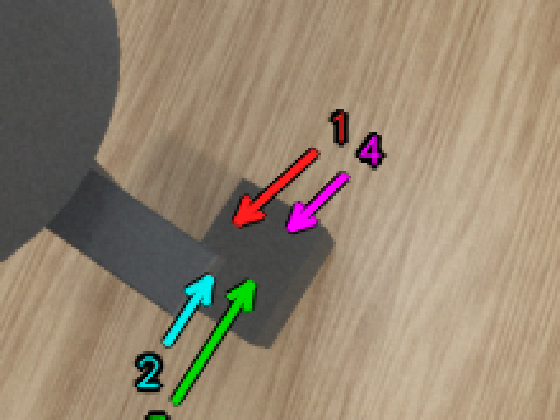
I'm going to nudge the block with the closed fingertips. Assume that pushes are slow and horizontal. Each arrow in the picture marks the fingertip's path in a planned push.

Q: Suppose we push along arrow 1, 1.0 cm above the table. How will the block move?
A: It slides, and turns counterclockwise by about 20° (seen from above).
